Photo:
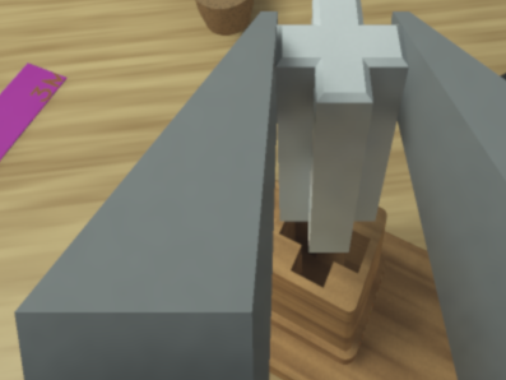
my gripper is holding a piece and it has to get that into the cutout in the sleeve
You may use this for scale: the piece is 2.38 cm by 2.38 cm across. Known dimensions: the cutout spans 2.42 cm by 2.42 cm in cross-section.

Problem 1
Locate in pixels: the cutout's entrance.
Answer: (324, 236)

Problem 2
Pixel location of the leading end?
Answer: (326, 203)

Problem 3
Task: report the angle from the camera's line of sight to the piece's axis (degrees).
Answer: 24°

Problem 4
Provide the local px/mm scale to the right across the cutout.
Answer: 3.5

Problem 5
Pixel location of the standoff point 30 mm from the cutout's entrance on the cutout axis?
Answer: (325, 186)

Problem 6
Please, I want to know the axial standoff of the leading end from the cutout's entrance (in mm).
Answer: 23 mm

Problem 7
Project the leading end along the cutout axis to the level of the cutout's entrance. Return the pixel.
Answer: (325, 240)

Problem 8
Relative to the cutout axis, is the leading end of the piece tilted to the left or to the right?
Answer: Left

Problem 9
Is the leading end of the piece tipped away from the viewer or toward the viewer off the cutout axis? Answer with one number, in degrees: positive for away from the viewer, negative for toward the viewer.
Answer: 1

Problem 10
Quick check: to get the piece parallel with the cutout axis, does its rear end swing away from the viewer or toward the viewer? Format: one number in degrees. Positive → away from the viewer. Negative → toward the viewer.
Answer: 1

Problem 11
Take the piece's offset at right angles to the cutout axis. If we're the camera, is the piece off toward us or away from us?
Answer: toward us

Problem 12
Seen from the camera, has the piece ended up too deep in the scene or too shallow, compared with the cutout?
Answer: Too shallow

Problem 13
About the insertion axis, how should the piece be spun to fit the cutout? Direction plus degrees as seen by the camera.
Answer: CW 26°

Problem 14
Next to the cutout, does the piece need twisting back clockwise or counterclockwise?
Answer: clockwise
